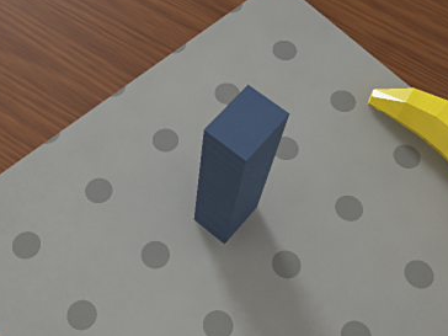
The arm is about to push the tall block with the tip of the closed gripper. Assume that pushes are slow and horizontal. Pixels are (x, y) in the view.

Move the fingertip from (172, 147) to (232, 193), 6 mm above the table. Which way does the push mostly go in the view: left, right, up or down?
right

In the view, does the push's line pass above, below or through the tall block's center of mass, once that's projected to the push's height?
Above it

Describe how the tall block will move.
It slides, and turns clockwise by about 40° (seen from above).
